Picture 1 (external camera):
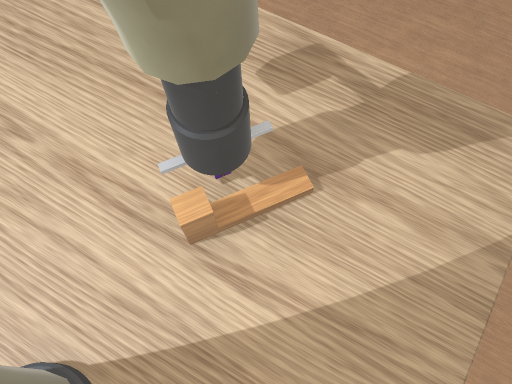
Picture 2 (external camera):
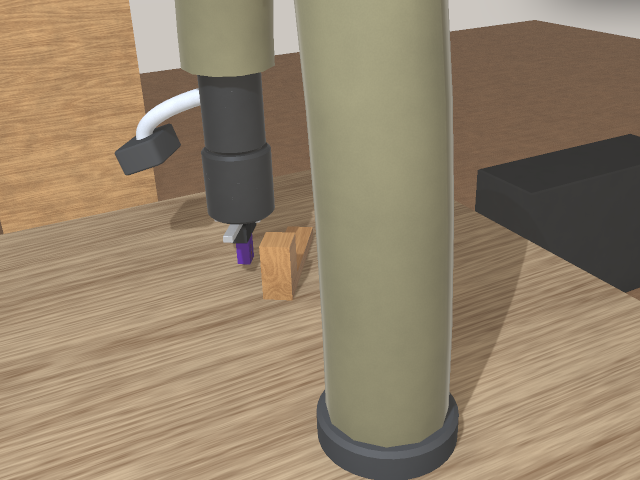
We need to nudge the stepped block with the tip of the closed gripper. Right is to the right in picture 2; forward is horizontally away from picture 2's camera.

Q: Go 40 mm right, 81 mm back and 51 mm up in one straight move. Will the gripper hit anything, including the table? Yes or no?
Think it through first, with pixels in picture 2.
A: Path of the gripper's tip: [246, 260] to [281, 248]
Height above the table: 9 mm to 61 mm
After 42 mm, a finger hits the stepped block at [261, 241].
Answer: Yes
